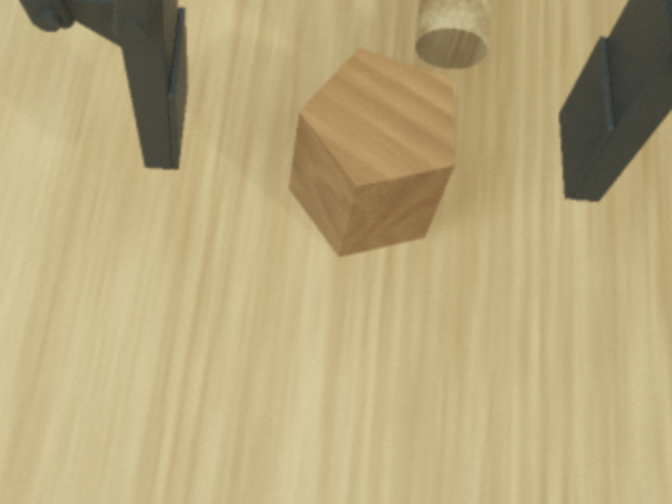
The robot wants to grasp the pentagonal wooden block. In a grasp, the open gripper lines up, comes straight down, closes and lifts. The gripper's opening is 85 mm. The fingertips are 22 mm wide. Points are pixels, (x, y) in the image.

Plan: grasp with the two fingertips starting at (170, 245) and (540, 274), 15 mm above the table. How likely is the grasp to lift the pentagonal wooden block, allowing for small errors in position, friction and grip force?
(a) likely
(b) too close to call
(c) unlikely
c
